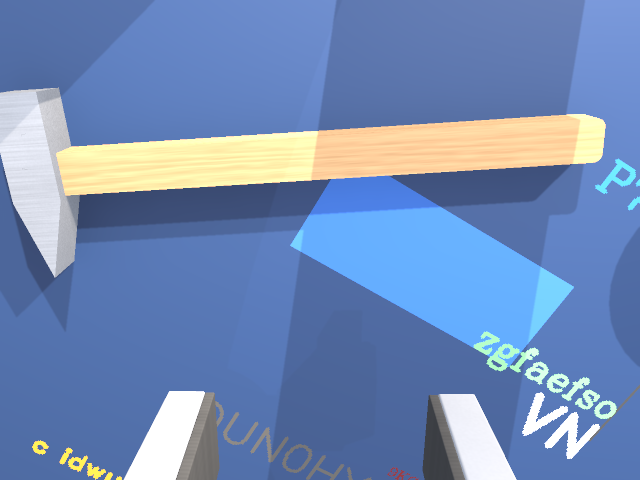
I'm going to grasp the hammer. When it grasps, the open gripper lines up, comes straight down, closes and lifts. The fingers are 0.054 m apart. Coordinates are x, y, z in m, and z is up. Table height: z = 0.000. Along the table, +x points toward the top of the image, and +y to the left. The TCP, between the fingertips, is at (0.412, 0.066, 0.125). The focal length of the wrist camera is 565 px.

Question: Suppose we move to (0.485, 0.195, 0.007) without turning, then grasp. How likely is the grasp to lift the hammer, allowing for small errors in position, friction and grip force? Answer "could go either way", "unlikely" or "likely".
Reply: likely

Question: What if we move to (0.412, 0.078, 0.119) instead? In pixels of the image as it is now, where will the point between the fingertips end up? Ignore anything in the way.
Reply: (276, 415)

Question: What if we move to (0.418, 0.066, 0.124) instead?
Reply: (321, 410)
